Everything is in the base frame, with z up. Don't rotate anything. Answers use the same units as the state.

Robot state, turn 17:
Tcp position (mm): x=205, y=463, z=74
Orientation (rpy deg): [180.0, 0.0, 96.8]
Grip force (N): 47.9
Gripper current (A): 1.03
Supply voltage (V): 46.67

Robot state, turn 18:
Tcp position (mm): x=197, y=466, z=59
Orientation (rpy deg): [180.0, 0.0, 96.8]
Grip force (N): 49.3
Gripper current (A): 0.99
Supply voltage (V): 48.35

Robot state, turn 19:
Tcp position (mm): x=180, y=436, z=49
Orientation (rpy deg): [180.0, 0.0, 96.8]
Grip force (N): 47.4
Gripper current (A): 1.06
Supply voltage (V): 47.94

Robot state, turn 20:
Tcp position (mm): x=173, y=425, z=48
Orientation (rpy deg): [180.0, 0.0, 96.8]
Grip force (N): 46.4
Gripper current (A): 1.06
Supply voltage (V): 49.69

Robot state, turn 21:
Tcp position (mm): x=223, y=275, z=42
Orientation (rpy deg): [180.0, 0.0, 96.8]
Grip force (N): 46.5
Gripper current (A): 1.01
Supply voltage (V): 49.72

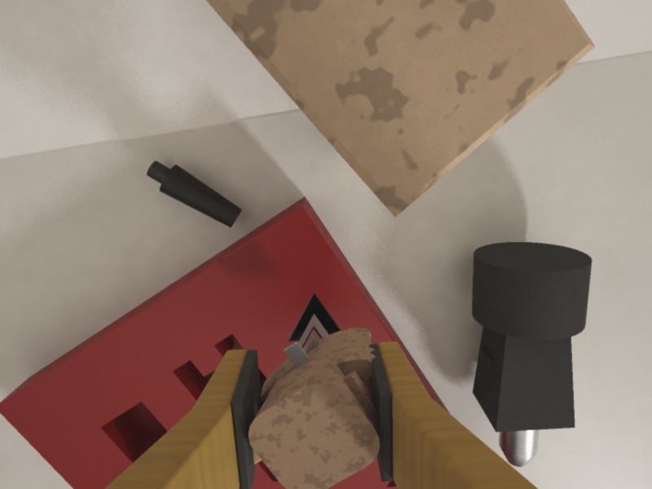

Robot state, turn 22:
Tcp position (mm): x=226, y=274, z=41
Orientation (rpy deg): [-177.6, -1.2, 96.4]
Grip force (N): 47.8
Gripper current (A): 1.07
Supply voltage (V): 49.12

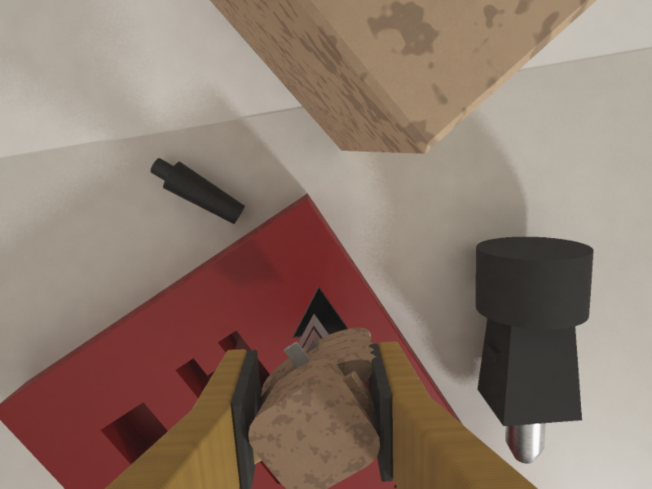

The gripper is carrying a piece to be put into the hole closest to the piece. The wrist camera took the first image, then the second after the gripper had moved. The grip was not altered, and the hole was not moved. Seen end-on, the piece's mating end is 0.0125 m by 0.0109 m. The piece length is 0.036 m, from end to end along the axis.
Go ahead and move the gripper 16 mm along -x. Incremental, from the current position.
x=-16, y=0, z=0
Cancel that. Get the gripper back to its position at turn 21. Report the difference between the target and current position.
x=-3, y=1, z=1
